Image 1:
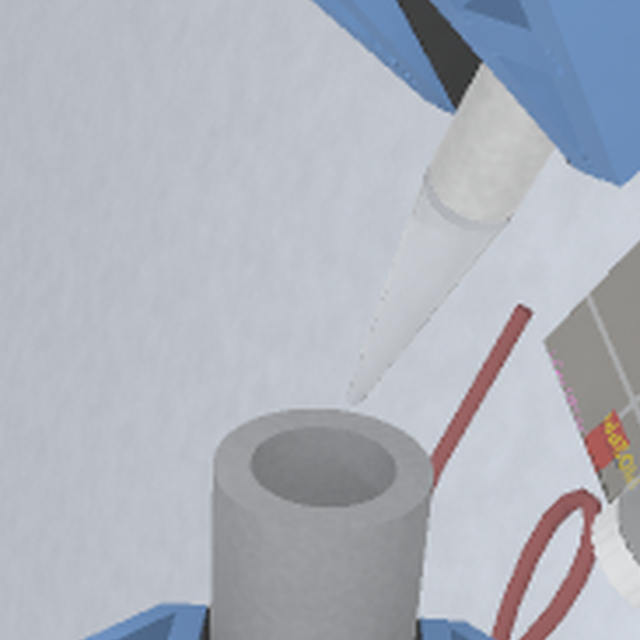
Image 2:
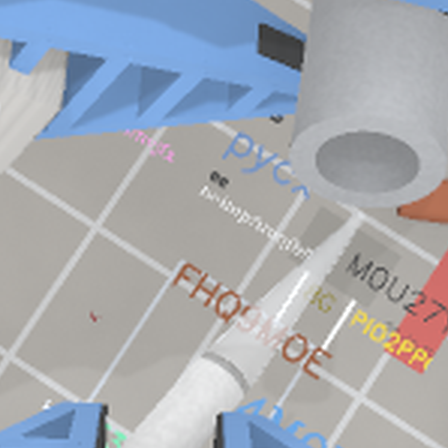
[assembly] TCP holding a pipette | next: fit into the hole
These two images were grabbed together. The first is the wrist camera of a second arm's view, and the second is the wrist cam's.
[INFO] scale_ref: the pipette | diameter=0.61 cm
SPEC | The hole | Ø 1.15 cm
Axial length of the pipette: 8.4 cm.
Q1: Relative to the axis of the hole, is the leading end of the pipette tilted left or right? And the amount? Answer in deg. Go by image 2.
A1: right, 29 deg
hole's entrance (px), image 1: [323, 465]
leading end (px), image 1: [353, 398]
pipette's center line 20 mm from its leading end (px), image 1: [444, 239]
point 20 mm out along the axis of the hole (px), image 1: [339, 229]
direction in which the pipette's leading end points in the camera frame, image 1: [-0.28, 0.47, 0.83]
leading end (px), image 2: [360, 215]
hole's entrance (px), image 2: [367, 163]
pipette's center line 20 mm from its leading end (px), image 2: [252, 341]
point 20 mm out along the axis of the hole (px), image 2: [349, 319]
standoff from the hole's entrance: 5.5 mm
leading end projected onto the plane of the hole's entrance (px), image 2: [364, 175]
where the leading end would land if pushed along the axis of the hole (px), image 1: [349, 458]
